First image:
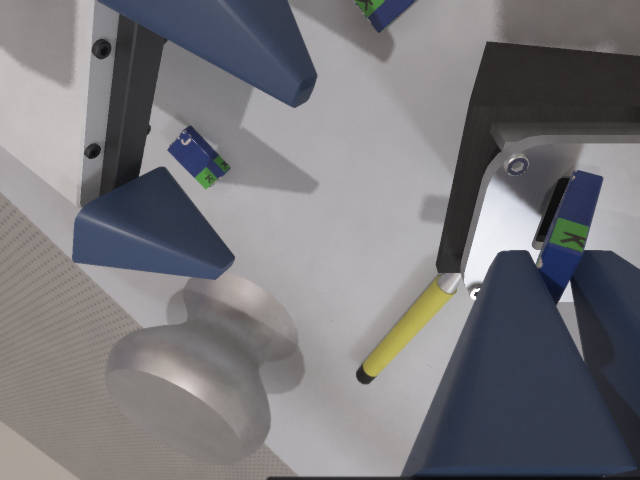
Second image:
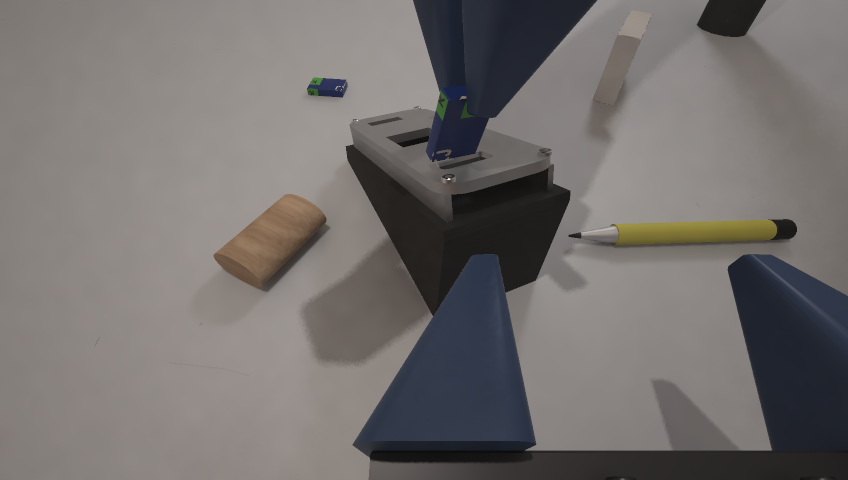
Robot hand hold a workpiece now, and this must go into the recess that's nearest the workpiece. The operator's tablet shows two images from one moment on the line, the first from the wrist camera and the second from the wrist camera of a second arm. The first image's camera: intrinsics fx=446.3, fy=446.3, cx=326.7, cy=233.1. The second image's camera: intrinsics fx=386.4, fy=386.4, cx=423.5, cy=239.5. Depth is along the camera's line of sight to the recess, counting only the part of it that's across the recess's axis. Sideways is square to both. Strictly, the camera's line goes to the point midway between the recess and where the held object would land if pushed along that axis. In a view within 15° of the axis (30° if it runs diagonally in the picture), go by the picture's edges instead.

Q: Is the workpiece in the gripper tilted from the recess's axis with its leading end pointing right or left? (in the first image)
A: Right
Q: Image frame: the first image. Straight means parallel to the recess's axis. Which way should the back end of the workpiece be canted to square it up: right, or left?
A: It should be canted right.
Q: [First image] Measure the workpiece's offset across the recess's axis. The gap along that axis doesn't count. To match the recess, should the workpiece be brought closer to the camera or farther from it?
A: Farther
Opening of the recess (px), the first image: [562, 215]
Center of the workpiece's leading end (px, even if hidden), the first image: [574, 205]
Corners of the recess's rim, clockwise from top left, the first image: [561, 181], [590, 181], [562, 245], [536, 245]
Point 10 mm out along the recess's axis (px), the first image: [578, 238]
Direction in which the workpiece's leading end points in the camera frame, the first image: [0.52, -0.58, 0.62]
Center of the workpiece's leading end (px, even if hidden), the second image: [450, 153]
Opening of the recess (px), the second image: [463, 160]
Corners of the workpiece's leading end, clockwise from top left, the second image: [426, 152], [468, 144], [473, 153], [432, 162]
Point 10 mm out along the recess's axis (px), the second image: [462, 137]
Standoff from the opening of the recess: 4.9 mm
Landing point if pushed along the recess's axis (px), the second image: [451, 164]
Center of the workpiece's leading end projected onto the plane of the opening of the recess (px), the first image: [566, 195]
